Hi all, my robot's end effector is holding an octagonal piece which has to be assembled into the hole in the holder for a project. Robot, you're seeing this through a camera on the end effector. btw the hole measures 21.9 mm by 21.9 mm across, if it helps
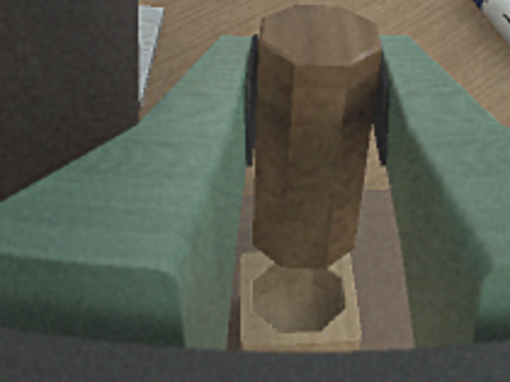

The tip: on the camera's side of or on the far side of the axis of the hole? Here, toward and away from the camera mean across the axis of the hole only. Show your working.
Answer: Tip at (303, 234), hole at (297, 294)
Gap along the axis ≈ 26.4 mm
Pushed straight in, it lands at (300, 300)
Its miss has a component of 5.9 px towards the camera
Scale that way ≈ 3.31 px/mm
Offset = 5.9 / 3.31 = 1.8 mm
So: Camera's side
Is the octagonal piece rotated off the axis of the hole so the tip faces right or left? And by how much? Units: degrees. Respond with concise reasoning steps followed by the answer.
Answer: Tip at (303, 234)
50 mm back along its center line: (319, 35)
If it were straight, that would be at (309, 52)
The difference has a component of 9.8 px right
At about 5.7 px/mm, that's 9.8 / 5.7 = 1.7 mm
Its back end leans asin(1.7 / 50) = 2° that way, so its tip points left
So: Left, 2 degrees
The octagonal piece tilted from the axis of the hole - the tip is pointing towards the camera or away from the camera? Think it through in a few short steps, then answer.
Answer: Tip at (303, 234)
50 mm back along its center line: (319, 35)
If it were straight, that would be at (309, 52)
The difference has a component of 18.2 px away from the camera
At about 3.36 px/mm, that's 18.2 / 3.36 = 5.4 mm
Its back end leans asin(5.4 / 50) = 6° that way, so its tip points towards the camera
So: Towards
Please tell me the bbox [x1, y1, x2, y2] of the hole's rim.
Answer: [252, 259, 344, 332]
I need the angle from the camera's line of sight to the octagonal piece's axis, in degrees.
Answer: 45 degrees
